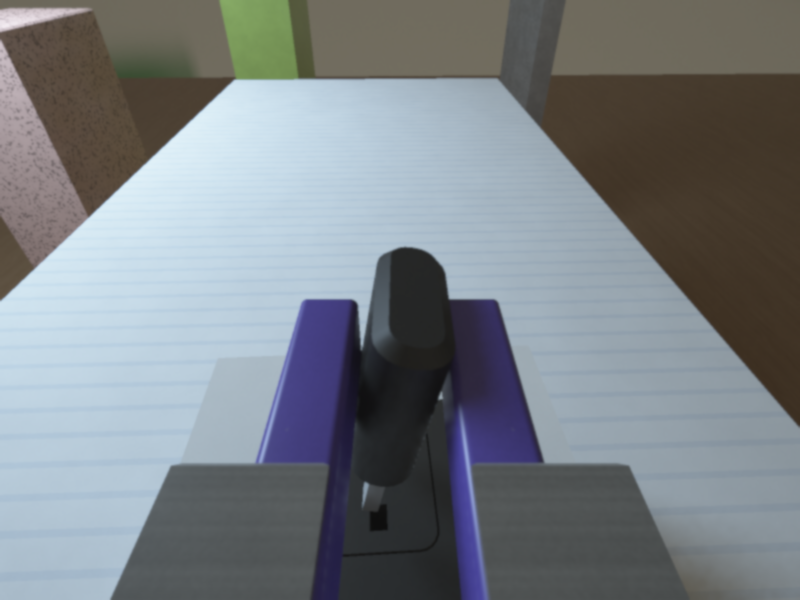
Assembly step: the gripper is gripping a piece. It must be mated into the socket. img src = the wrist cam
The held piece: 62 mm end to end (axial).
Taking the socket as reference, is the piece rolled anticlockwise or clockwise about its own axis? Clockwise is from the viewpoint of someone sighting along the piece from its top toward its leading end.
clockwise
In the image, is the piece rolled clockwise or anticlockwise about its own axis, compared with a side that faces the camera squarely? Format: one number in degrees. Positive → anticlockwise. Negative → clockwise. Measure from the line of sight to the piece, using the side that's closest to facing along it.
10.1
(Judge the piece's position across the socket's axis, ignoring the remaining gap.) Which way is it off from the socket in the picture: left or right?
Left
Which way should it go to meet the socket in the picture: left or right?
Right
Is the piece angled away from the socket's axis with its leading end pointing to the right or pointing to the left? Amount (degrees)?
left, 9.9°
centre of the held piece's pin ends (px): [372, 461]
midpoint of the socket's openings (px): [377, 480]
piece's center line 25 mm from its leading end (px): [386, 407]
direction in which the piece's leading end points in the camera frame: [-0.17, 0.77, 0.62]
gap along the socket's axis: 10.7 mm
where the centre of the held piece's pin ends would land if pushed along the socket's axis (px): [373, 481]
